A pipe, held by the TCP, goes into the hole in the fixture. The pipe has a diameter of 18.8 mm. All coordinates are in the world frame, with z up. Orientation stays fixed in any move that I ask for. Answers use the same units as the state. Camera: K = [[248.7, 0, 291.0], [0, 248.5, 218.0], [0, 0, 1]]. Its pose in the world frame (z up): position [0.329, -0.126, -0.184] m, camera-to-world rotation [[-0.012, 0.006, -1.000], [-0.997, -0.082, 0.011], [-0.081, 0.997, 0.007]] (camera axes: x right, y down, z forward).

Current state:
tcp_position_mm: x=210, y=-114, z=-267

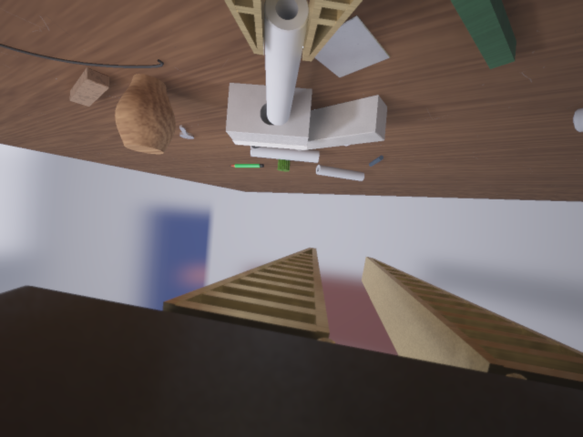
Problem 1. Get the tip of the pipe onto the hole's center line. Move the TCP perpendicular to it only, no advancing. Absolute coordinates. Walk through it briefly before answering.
Now at x=210, y=-114, z=-267
Move by x=0, y=6, z=0
x: 210 + 0 = 210
y: -114 + 6 = -108
z: -267 + 0 = -267
Answer: x=210, y=-108, z=-267
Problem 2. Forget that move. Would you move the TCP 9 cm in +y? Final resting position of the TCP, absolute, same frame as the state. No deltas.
x=210, y=-24, z=-267
